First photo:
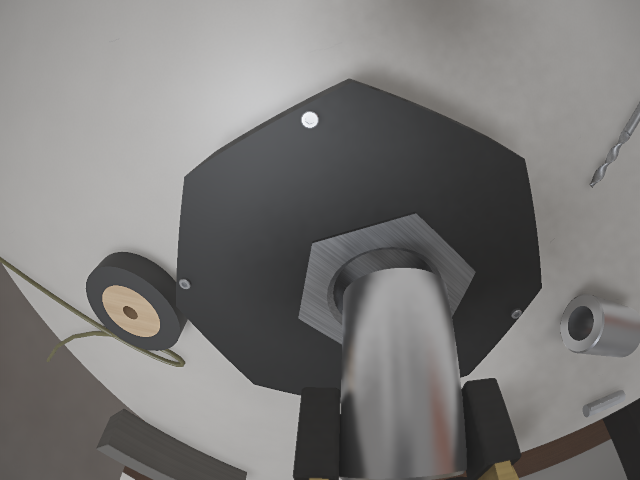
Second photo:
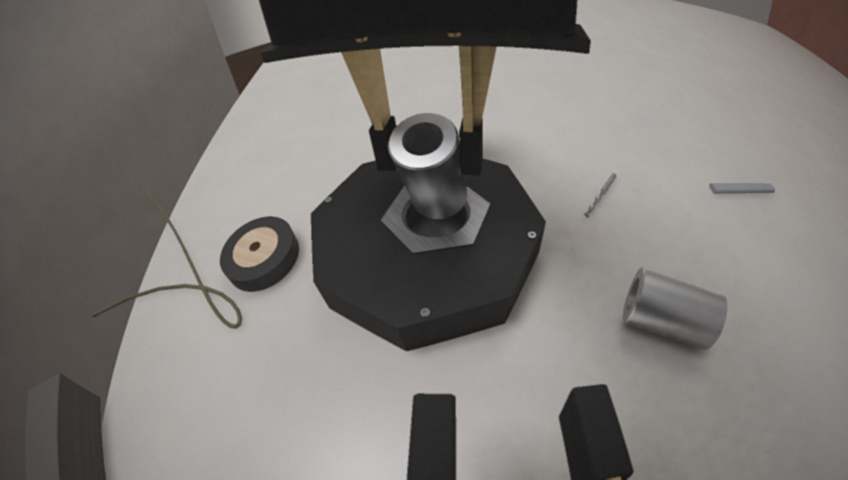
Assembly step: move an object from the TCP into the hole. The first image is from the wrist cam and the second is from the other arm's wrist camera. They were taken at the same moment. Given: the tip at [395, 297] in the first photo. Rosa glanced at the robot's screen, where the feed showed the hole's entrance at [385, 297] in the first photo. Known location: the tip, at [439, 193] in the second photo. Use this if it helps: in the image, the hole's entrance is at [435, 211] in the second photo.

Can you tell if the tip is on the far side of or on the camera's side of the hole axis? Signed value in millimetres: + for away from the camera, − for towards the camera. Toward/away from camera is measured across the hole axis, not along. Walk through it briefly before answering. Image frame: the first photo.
The first photo: tip at [395, 297], hole at [385, 297]
The second photo: tip at [439, 193], hole at [435, 211]
Let g be the gap along the axis, d the offset away from the first photo's camera, and s the offset to the right in the first photo
s ≈ 2.9 mm
In the first photo it looks 0.5 mm out along the axis: 0.66 g + 0.75 d - 0.02 s = 0.5
In the second photo it looks 9.9 mm out along the axis: 0.71 g - 0.7 d - 0.02 s = 9.9
Solving: g = 7.9 mm, d = -6.2 mm
Answer: -6.2
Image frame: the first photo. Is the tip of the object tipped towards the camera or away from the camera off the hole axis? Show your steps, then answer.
If it were straight, the object would be seen about 42° from end-on
It's seen about 62° from end-on
Its tail end leans 62 - 42 = 20° away from the camera, so its tip points towards the camera
Answer: towards
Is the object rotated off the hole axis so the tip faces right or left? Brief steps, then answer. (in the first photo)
Tip at [395, 297]
50 mm back along its center line: [402, 472]
If it were straight, that would be at [422, 459]
The difference has a component of 22.0 px left
At about 4.57 px/mm, that's 22.0 / 4.57 = 4.8 mm
Its tail end leans asin(4.8 / 50) = 6° that way, so its tip points right
Answer: right
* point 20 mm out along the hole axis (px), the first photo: [393, 342]
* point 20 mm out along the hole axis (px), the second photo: [432, 184]
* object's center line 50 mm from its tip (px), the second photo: [423, 140]
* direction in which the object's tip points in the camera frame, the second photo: [0.18, 0.36, 0.92]
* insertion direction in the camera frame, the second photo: [0.10, 0.66, 0.74]
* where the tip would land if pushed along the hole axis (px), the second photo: [440, 203]
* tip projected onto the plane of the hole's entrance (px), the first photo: [392, 281]
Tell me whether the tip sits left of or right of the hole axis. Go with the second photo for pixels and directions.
right
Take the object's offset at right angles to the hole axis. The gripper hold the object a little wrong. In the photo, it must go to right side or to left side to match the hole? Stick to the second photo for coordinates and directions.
Left side
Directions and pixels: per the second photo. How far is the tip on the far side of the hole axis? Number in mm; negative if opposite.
6.1
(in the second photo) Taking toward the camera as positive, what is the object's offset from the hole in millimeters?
-6.1 mm
